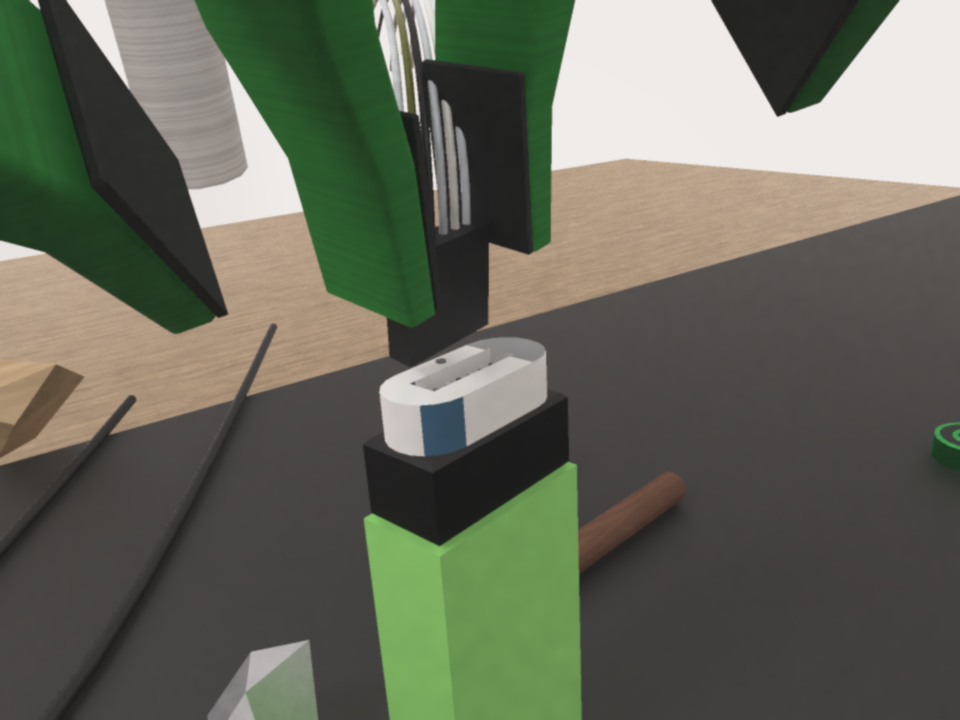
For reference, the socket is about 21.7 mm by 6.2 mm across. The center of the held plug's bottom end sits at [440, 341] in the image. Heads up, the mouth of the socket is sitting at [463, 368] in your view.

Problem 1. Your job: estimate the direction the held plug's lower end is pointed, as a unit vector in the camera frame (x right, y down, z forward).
[0.00, 0.85, 0.53]
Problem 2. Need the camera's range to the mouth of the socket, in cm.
14.6 cm
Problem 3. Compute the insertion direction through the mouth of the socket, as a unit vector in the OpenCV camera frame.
[0.06, 0.93, 0.36]
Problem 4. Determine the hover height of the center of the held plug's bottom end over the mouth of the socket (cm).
0.42
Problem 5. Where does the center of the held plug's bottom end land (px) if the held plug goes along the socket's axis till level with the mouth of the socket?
[442, 362]
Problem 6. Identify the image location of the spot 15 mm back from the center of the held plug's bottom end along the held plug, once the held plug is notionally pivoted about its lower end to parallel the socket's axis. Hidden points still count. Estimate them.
[434, 263]
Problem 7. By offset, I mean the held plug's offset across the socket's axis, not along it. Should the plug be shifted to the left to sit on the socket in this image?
No
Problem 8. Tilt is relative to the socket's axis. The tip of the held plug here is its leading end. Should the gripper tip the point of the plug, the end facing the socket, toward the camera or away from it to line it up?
Toward the camera
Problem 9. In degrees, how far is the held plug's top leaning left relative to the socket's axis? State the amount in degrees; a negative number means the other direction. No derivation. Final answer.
-3
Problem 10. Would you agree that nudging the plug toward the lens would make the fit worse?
No
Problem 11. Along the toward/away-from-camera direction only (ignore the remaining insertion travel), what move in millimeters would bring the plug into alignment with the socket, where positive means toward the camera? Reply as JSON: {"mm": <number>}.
{"mm": 4.1}
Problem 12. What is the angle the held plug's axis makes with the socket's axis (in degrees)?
12
